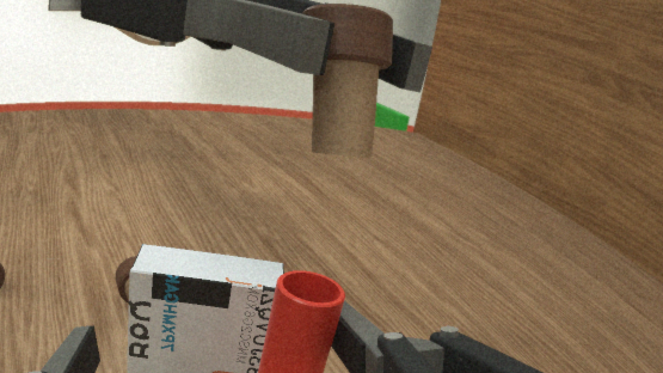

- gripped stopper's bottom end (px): (341, 154)
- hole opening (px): (311, 287)
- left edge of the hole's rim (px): (282, 279)
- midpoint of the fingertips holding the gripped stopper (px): (370, 57)
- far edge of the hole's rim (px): (314, 274)
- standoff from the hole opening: 36.7 mm
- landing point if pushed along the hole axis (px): (312, 285)
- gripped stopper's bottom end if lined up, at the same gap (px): (341, 154)
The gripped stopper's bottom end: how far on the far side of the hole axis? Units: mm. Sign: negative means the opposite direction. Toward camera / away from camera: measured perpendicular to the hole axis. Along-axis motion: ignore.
0.8
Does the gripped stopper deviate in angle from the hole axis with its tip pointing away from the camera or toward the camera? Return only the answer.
toward
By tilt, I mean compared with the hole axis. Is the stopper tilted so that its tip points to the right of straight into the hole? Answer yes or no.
yes
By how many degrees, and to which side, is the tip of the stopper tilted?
8° to the right
